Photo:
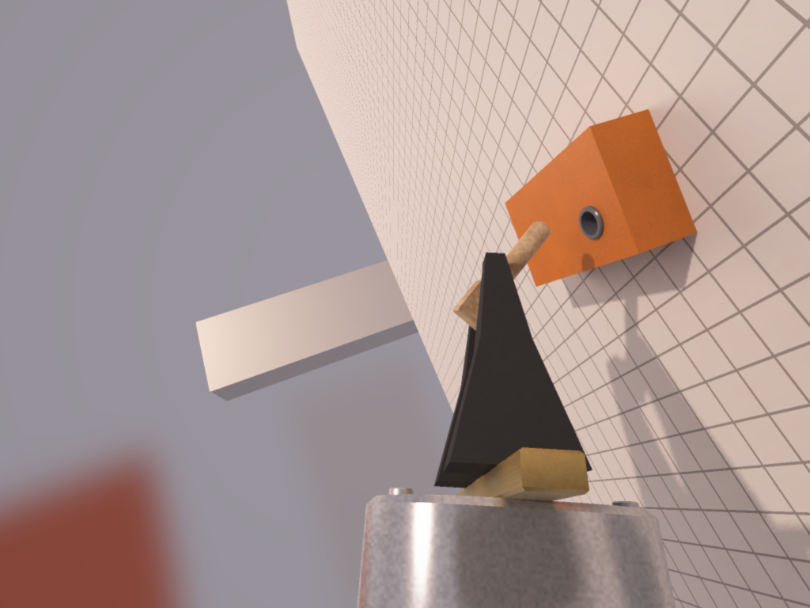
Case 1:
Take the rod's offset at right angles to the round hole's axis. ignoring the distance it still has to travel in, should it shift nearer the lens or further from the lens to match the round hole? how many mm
further from the lens, 1.5 mm

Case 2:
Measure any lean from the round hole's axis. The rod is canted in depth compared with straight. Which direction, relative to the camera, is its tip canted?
Toward the camera

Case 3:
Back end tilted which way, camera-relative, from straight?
Away from the camera.

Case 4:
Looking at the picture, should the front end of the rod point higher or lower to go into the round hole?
lower

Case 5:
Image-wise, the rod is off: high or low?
High
